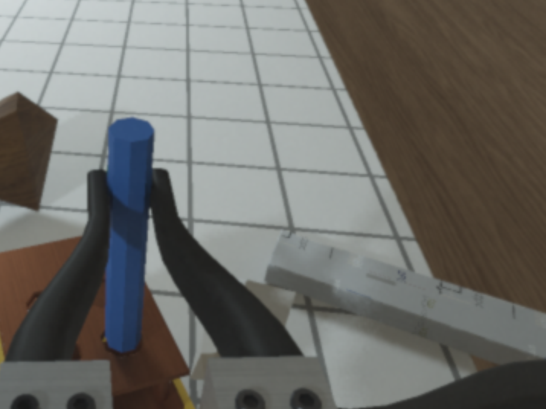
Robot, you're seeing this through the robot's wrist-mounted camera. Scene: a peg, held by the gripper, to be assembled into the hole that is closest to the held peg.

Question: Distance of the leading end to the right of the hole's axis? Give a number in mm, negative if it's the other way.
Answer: 0.1

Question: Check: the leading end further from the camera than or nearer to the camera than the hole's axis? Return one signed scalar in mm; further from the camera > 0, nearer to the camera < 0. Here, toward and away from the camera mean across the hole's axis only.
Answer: -0.3

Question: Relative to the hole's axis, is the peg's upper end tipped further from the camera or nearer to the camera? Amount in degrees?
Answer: 0 degrees
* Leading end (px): x=122, y=337
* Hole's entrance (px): x=122, y=338
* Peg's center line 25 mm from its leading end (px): x=125, y=277
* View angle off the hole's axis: 37 degrees
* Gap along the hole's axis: 1.0 mm
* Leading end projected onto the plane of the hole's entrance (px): x=122, y=339
